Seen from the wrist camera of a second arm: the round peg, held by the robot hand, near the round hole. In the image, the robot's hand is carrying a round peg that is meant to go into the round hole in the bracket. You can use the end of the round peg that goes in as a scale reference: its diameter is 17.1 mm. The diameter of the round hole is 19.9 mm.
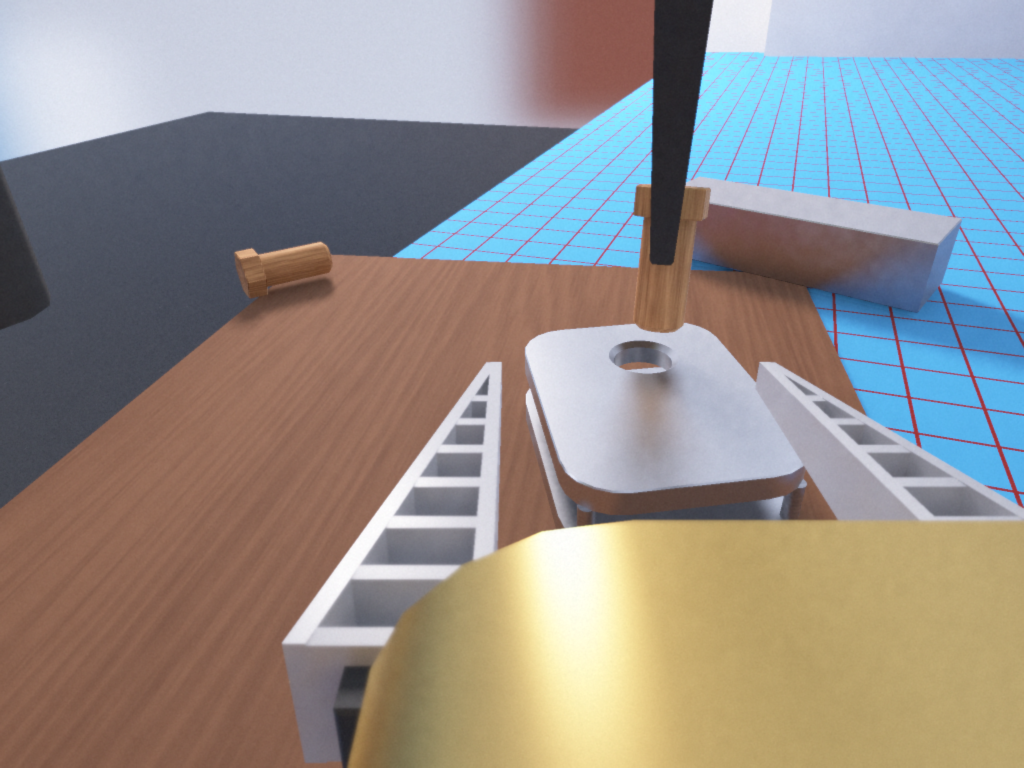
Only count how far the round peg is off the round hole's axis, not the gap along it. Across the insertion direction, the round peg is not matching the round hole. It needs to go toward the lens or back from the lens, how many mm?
Toward the lens, 4.1 mm.
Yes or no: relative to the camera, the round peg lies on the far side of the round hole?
Yes
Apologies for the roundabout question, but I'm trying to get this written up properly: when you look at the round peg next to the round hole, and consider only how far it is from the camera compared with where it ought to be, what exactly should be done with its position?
Move it closer to the camera
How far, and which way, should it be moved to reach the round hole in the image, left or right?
3.9 mm left
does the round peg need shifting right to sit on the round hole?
no
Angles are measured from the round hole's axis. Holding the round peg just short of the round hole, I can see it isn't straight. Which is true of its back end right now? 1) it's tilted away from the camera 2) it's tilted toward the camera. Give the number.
1
